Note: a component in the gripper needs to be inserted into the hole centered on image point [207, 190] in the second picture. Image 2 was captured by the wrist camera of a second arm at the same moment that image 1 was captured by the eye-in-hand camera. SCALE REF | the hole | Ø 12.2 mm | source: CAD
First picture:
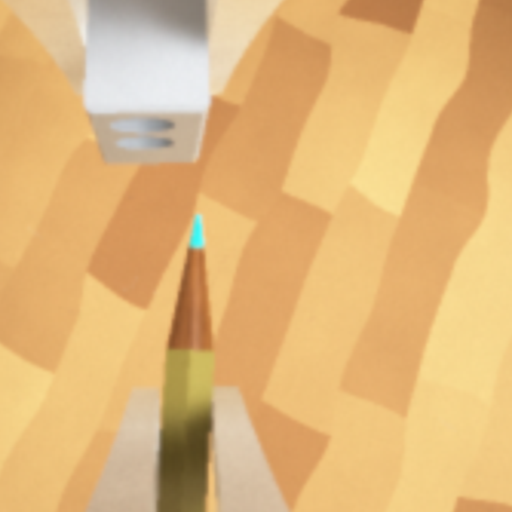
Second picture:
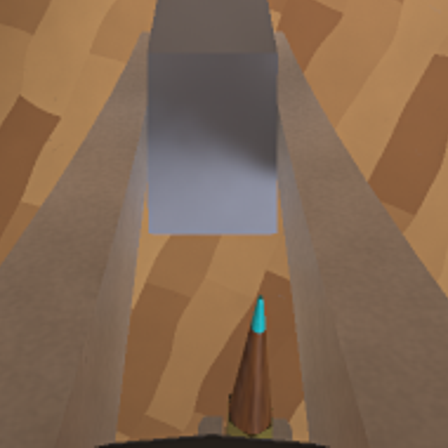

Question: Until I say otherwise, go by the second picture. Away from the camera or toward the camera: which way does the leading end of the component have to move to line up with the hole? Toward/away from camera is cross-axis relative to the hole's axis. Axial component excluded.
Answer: Away

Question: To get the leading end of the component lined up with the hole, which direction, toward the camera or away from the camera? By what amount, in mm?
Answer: Away, 4 mm

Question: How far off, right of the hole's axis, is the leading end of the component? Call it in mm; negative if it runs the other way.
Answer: 10

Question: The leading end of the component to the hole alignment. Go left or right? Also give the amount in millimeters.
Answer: Left, 10 mm

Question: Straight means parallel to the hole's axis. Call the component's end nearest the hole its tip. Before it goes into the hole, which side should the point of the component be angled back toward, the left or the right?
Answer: It should be angled back toward the left.

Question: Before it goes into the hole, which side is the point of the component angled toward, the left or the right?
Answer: It's angled toward the right.

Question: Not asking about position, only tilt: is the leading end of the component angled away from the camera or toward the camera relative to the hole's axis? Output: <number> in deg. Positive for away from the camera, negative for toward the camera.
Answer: 1
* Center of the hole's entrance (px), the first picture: (143, 125)
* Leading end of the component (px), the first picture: (198, 215)
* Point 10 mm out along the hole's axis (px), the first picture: (143, 179)
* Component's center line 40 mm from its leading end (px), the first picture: (183, 470)
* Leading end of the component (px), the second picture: (260, 297)
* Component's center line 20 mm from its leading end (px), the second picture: (251, 399)
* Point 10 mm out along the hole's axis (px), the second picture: (207, 240)
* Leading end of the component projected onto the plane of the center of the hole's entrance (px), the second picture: (261, 208)
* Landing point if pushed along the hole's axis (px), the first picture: (196, 119)

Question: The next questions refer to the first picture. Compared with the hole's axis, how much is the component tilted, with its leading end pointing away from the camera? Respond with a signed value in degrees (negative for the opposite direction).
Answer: 1
